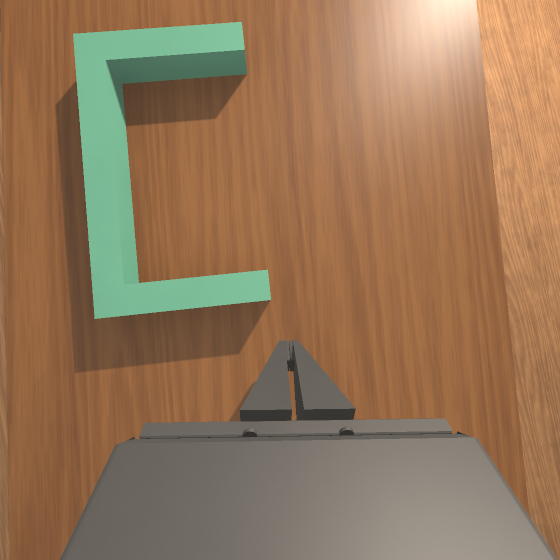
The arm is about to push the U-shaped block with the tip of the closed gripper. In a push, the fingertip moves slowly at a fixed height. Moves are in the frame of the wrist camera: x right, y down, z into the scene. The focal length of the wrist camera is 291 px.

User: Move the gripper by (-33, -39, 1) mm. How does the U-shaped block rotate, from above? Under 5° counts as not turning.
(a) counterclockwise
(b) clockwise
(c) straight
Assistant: c

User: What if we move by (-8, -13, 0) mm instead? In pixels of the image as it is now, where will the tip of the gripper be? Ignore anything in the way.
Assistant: (274, 321)

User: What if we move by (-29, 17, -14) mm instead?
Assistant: (232, 386)

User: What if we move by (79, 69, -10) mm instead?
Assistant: (441, 483)

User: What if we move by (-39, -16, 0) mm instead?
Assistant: (217, 317)
